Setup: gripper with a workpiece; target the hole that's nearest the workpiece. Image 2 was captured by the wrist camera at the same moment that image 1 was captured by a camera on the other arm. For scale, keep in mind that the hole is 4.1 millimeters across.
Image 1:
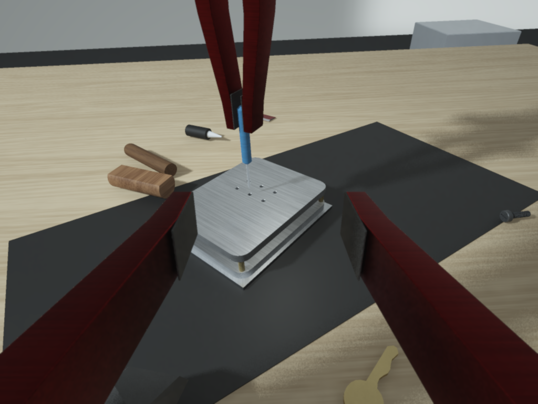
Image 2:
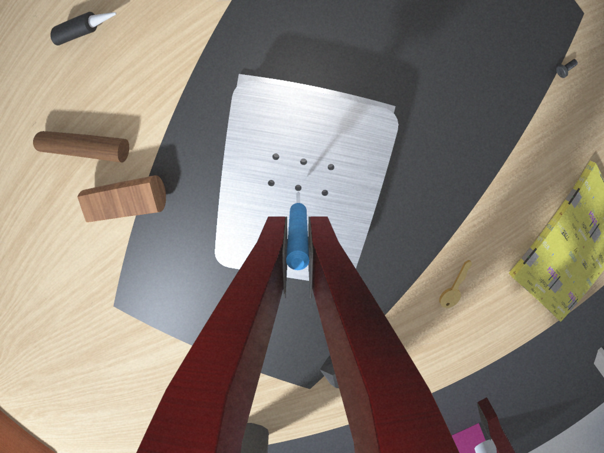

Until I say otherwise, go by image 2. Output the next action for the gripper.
It's lined up and straight, so push it straight in.

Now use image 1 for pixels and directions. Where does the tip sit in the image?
(249, 188)

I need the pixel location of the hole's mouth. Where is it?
(249, 194)

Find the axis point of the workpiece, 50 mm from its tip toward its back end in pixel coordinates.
(245, 139)

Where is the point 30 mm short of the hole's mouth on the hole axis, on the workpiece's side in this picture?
(247, 167)

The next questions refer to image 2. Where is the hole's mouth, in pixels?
(298, 187)

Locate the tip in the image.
(298, 191)

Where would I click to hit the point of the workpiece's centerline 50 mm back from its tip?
(298, 228)

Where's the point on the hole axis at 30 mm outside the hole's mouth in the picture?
(298, 205)

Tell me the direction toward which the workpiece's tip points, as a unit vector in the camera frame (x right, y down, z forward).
[0.01, -0.43, 0.90]

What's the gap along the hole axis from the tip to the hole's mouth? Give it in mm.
7.1 mm

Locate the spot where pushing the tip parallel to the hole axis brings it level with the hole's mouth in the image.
(298, 188)

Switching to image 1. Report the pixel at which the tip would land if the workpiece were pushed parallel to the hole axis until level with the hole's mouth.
(249, 194)
